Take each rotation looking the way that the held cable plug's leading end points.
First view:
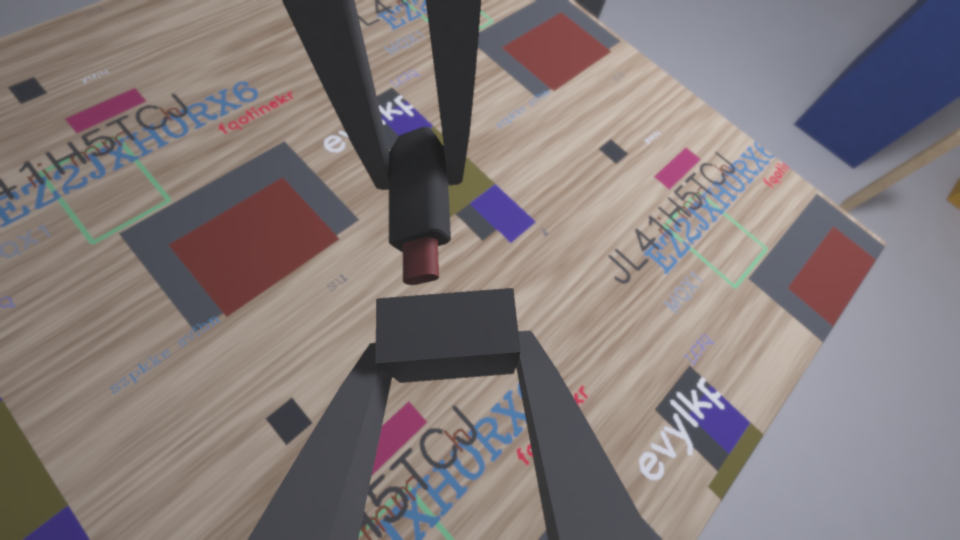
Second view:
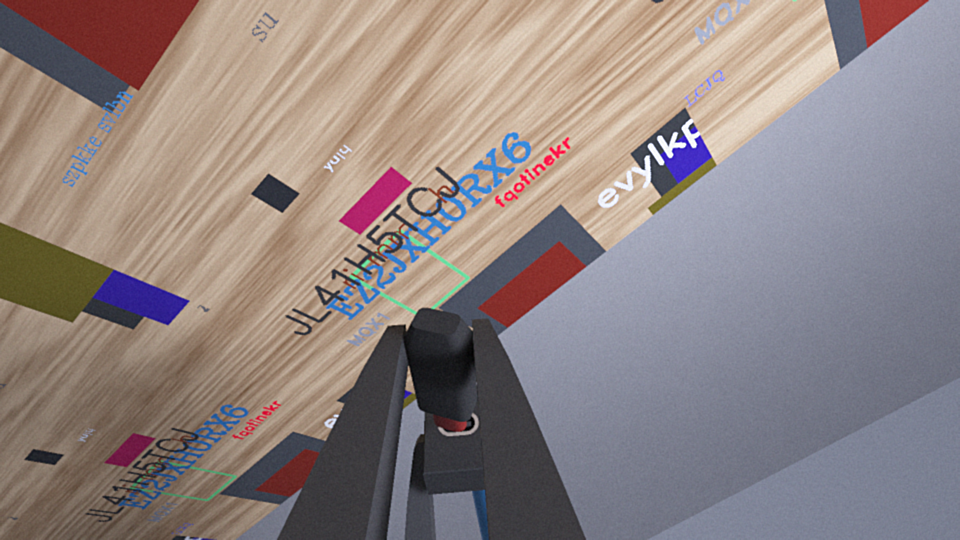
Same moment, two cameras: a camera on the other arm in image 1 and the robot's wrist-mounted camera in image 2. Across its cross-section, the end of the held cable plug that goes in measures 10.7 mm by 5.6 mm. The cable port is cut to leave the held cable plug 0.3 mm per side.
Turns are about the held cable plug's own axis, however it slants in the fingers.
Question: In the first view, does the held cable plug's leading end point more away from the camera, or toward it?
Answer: Toward

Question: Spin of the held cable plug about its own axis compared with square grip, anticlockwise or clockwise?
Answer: Clockwise

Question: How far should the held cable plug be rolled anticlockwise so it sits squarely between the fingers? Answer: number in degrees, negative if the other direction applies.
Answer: 22
